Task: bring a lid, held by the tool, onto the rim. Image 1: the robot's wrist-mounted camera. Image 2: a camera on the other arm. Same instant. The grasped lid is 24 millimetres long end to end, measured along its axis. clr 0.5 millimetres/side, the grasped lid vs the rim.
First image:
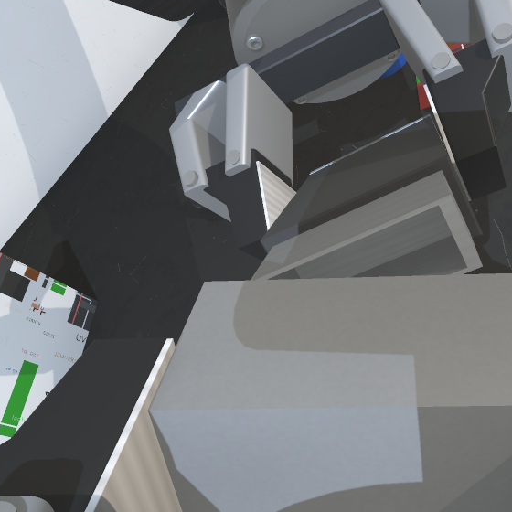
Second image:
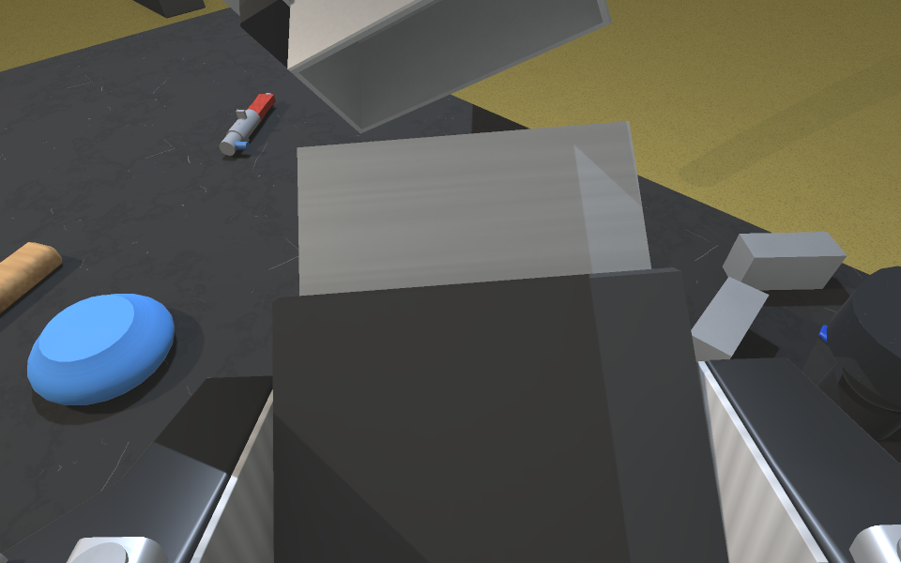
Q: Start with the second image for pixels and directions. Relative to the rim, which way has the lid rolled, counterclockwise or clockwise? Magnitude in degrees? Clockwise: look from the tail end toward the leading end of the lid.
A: Clockwise, 25 deg

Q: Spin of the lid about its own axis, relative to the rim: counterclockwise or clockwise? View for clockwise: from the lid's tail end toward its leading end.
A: Clockwise

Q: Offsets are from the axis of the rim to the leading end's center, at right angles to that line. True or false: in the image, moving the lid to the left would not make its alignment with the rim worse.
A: False

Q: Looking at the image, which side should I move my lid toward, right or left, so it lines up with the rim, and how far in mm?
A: Right, 1 mm

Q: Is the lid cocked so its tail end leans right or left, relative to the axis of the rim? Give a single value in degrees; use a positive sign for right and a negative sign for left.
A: -1

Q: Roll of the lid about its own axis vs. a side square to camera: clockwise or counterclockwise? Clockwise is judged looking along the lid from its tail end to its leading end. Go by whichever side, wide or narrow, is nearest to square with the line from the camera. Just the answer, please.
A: Clockwise

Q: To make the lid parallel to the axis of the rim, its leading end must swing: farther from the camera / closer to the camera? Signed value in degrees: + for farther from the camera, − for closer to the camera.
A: 11

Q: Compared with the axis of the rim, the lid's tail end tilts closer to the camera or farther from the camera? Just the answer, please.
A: Farther

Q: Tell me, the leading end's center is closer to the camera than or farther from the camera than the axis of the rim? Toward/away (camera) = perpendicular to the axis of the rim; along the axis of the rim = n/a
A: Farther

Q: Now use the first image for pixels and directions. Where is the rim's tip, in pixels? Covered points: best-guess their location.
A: (360, 274)

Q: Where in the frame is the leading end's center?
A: (359, 324)

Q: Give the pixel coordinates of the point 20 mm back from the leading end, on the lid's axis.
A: (362, 432)

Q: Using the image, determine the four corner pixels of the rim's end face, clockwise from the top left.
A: (248, 282), (450, 194), (482, 266), (285, 342)

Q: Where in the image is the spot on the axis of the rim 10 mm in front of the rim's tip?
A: (356, 299)

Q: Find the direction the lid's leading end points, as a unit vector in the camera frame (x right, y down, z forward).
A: [0.03, -0.49, 0.87]

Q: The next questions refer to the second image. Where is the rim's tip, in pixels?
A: (462, 159)

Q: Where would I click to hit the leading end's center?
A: (446, 48)

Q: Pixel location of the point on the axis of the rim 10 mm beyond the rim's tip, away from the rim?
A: (457, 95)

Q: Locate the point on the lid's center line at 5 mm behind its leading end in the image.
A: (444, 23)

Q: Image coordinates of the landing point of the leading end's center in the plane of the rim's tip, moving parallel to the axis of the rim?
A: (455, 161)

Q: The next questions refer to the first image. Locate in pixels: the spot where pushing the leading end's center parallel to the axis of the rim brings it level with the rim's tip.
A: (366, 275)
